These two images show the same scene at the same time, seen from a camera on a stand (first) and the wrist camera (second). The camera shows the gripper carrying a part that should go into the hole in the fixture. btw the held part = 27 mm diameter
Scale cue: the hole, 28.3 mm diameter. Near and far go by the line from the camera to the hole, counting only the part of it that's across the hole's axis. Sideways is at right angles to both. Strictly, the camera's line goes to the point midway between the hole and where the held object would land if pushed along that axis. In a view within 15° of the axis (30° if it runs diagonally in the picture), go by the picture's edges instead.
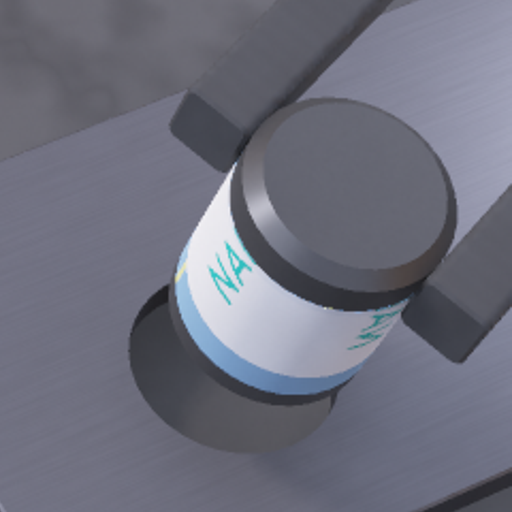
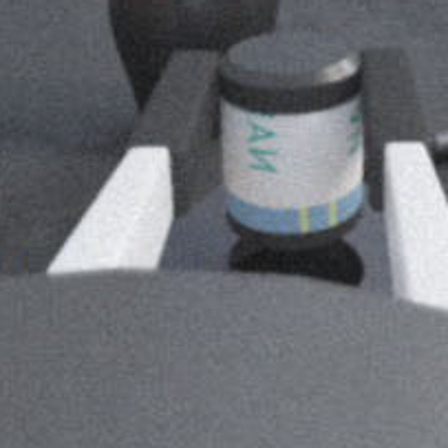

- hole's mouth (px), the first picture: (234, 360)
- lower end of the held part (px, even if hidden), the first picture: (264, 318)
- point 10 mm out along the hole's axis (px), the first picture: (249, 321)
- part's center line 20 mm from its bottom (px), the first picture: (313, 246)
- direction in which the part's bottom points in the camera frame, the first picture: [-0.14, 0.53, 0.84]
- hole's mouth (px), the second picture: (296, 262)
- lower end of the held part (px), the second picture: (294, 220)
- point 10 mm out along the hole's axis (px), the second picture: (301, 219)
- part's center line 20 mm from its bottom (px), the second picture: (291, 129)
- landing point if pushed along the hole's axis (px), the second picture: (289, 265)
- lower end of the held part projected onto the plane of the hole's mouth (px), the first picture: (249, 359)
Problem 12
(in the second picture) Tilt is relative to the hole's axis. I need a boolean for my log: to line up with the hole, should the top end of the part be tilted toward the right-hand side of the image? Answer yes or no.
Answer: yes
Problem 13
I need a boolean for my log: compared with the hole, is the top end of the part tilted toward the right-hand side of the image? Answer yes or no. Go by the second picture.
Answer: no
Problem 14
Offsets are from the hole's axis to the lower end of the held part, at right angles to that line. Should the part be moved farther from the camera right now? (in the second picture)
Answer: Yes
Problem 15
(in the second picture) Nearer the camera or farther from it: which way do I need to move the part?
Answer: Farther from it.
